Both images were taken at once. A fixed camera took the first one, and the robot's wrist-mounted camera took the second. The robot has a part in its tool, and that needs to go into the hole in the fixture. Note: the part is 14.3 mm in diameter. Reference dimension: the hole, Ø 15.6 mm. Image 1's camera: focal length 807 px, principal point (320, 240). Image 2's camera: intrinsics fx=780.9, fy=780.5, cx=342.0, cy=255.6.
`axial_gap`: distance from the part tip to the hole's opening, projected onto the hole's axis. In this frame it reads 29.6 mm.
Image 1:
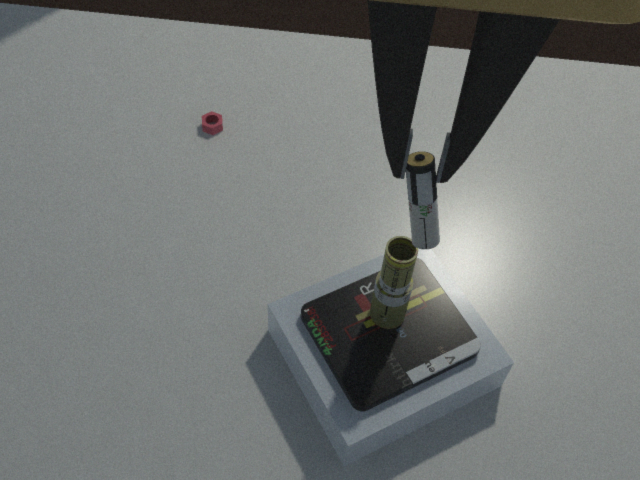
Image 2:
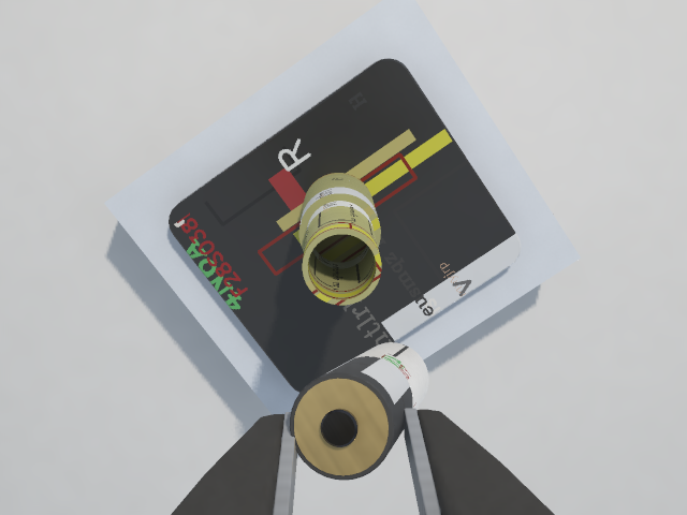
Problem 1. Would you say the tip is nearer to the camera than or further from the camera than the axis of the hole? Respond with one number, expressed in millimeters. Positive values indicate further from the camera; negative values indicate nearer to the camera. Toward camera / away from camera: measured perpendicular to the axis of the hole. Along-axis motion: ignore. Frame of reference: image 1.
-13.0
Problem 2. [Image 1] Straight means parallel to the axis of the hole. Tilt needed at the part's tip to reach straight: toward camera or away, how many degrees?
Away, 14°
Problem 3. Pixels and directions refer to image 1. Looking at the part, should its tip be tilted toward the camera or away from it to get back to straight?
away
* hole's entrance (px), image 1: (402, 249)
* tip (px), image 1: (426, 241)
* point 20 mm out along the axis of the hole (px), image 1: (406, 227)
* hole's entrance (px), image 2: (342, 267)
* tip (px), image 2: (392, 378)
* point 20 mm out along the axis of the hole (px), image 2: (343, 293)
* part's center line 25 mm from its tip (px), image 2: (371, 398)
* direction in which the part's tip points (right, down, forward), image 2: [0.20, 0.03, 0.98]
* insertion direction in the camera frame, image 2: [-0.02, -0.25, 0.97]
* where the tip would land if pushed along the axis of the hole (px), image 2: (382, 327)
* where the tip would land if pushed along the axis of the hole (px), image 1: (417, 272)
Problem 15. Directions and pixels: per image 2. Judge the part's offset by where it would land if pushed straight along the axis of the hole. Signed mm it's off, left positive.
-7.4 mm
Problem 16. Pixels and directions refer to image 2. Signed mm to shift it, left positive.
7.4 mm
